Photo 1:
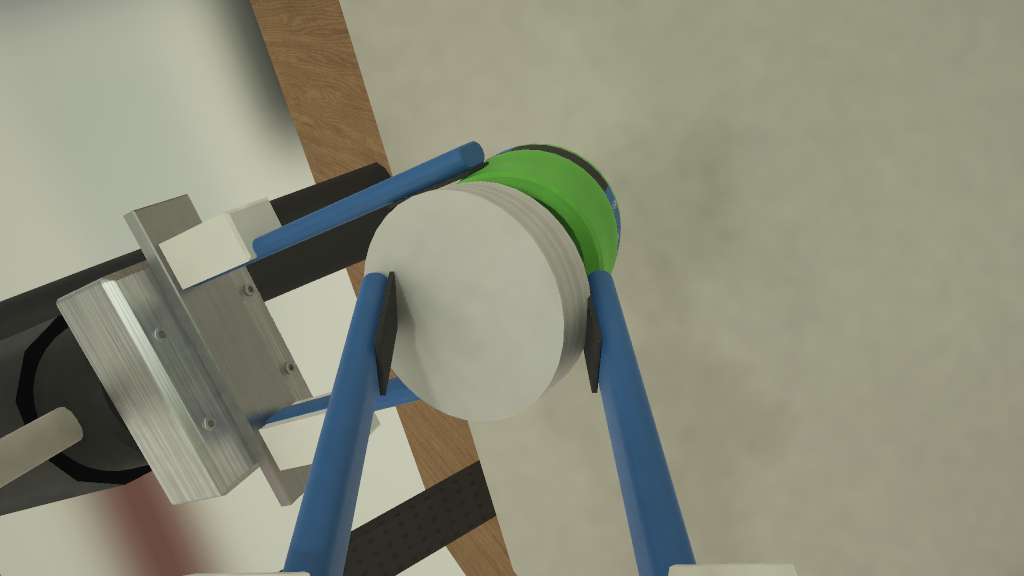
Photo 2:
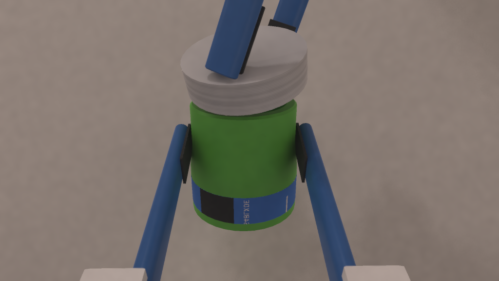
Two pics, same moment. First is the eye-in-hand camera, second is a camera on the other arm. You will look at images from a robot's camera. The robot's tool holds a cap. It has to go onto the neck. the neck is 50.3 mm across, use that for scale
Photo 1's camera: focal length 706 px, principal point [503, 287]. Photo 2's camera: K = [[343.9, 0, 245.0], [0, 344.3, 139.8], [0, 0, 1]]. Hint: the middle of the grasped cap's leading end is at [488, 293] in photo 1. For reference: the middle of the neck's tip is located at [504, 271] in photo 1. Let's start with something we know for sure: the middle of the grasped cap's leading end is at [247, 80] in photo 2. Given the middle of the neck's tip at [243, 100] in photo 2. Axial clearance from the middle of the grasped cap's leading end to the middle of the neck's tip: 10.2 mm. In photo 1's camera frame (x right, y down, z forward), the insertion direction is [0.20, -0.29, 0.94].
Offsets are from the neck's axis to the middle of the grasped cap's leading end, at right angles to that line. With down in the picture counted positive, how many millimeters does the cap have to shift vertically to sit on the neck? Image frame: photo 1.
-2.7 mm
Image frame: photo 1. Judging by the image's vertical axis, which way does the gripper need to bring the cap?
Up
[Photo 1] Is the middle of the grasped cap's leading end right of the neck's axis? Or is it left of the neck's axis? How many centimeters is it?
0.17 cm left
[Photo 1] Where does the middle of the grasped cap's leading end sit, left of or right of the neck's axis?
Left
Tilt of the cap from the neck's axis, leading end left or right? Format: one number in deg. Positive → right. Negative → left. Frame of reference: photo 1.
+19
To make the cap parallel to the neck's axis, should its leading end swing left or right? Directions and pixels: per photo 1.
Left
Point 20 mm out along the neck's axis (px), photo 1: [486, 295]
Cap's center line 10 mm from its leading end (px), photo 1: [465, 304]
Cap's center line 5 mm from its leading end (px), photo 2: [245, 70]
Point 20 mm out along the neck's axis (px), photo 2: [242, 57]
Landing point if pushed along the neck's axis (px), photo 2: [247, 102]
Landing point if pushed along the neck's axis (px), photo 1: [497, 281]
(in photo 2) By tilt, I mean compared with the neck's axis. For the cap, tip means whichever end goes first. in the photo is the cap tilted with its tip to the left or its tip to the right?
right
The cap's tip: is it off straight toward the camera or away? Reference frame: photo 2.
Away, by 17°.
